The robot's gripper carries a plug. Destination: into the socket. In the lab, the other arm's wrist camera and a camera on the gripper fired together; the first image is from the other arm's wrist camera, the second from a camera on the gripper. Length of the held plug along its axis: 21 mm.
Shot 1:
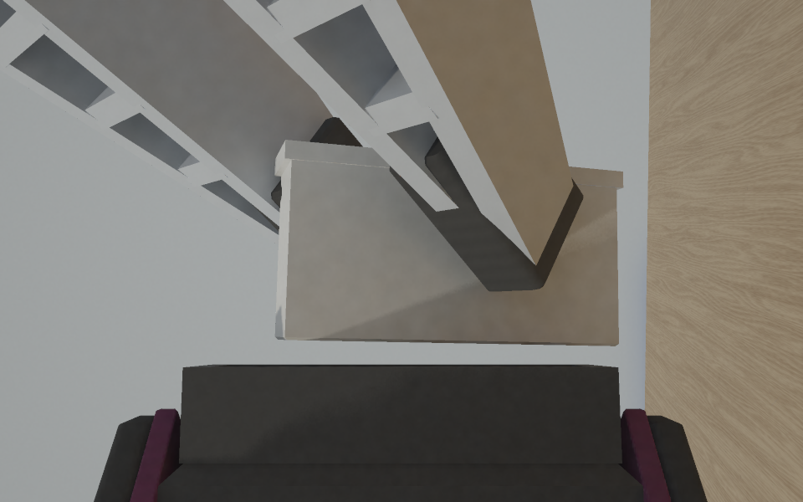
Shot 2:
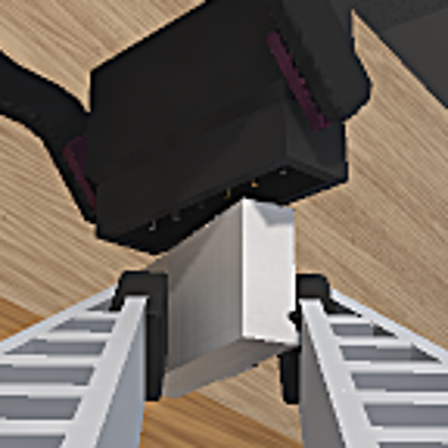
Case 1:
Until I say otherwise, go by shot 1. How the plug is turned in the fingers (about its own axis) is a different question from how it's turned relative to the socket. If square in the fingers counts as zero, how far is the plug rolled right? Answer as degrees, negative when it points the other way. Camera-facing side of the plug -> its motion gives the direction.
-26.8
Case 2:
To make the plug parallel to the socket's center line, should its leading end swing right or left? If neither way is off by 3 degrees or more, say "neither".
neither
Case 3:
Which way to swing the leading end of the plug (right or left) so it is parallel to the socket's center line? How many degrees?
right, 1.2 degrees
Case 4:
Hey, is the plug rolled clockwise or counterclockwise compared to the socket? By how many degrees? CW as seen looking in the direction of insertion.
counterclockwise, 16.4 degrees
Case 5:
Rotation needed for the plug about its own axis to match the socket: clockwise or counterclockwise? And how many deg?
clockwise, 16.4 degrees
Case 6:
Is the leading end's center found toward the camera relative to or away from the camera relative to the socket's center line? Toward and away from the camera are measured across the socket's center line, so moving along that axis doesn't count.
away
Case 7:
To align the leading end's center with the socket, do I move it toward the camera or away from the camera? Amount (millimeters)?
toward, 4.5 mm
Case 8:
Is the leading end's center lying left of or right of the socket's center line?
right
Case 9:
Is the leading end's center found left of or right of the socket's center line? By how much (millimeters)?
right, 5.5 mm
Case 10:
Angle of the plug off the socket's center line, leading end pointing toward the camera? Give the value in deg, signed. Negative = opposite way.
-0.6
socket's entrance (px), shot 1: [400, 365]
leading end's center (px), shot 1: [449, 342]
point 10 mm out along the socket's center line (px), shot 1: [400, 274]
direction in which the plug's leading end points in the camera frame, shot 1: [-0.02, 0.99, -0.12]
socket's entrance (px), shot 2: [213, 211]
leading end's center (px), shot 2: [209, 242]
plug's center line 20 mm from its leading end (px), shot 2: [206, 365]
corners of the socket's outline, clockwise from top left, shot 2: [113, 237], [286, 164], [327, 181], [154, 250]
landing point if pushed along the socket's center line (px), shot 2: [209, 227]
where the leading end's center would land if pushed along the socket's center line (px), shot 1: [449, 364]
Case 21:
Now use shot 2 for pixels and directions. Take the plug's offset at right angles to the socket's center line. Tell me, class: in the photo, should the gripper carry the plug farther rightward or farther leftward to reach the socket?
It should carry it farther rightward.
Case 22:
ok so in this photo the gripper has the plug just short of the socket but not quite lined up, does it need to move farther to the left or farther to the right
farther to the right
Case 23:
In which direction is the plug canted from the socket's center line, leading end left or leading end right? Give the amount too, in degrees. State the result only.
right, 1.3 degrees
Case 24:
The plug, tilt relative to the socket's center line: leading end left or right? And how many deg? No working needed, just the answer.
right, 1.3 degrees
